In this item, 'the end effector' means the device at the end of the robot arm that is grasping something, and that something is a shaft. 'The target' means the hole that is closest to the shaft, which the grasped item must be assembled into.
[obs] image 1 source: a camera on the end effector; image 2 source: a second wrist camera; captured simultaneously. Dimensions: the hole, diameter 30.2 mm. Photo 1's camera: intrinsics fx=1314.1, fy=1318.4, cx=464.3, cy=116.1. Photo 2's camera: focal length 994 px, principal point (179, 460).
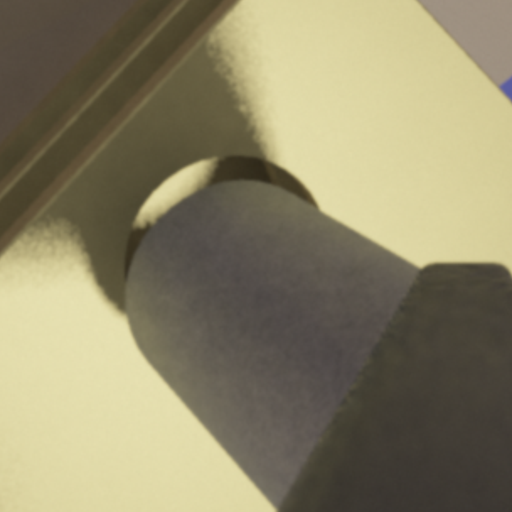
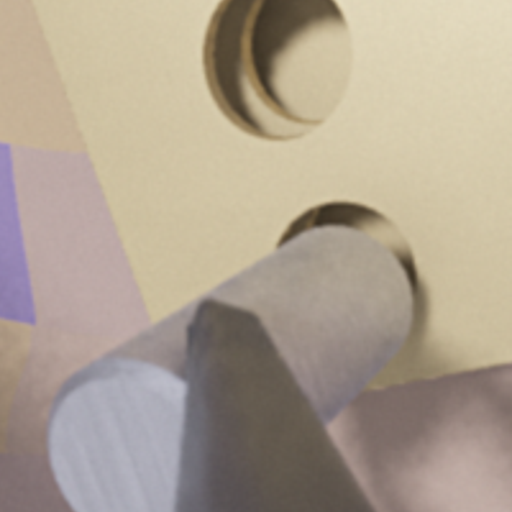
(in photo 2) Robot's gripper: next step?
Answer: Tilt the shaft's back end 4° to the right, pivoting on its tip. Shift the shaft 3 mm to the left and 1 mm toward the top of the picture. Then push it straight in.
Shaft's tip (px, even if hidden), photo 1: (229, 283)
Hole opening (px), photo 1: (229, 257)
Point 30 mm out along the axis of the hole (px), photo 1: (296, 325)
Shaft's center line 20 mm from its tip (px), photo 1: (283, 328)
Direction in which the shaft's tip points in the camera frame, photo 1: [-0.49, -0.17, 0.86]
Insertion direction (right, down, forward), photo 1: [-0.44, -0.19, 0.88]
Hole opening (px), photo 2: (342, 276)
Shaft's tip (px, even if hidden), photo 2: (340, 300)
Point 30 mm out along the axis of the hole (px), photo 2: (294, 322)
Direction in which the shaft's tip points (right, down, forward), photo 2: [0.47, -0.41, 0.78]
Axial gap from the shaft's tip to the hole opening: 11 mm
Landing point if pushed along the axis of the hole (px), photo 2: (356, 283)
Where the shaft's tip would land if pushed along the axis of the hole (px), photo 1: (207, 260)
